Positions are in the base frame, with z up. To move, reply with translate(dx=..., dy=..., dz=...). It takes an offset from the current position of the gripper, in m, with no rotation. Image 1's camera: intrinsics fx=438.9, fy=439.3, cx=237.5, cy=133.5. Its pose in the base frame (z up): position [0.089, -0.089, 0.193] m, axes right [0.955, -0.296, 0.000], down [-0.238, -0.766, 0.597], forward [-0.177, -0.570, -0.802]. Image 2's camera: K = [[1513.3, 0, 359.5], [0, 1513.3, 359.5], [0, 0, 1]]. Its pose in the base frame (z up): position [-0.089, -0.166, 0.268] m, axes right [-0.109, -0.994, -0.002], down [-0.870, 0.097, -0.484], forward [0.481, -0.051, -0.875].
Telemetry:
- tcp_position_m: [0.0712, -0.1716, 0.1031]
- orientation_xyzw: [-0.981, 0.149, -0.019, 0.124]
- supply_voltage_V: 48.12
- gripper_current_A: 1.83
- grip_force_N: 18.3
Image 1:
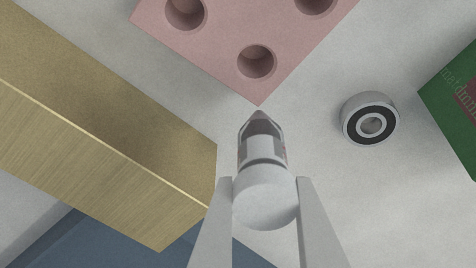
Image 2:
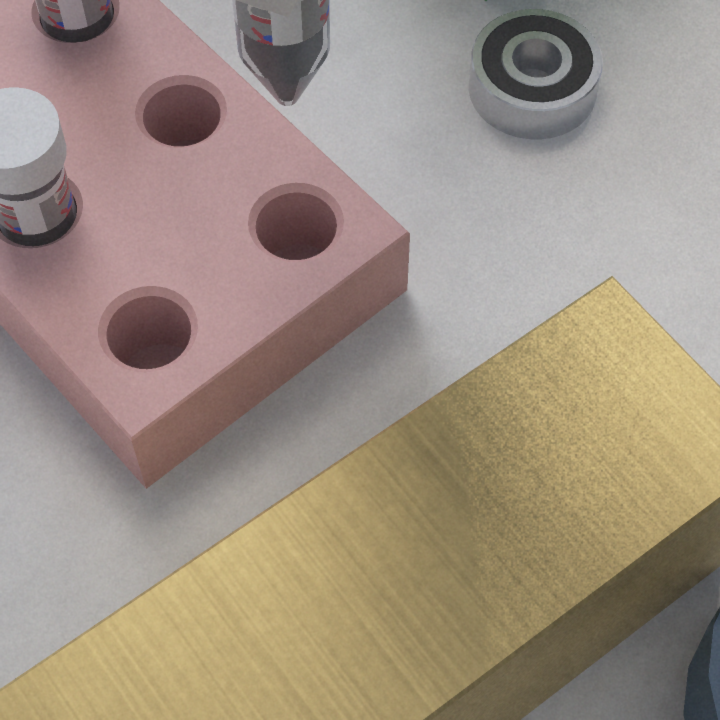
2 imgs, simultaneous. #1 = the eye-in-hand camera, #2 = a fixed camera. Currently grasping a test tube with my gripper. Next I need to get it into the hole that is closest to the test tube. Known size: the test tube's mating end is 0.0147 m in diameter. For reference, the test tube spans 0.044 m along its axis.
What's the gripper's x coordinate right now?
0.0712 m
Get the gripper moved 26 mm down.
translate(dx=0.0000, dy=0.0000, dz=-0.0260)
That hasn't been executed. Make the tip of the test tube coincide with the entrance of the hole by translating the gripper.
translate(dx=0.0000, dy=0.0000, dz=-0.0366)
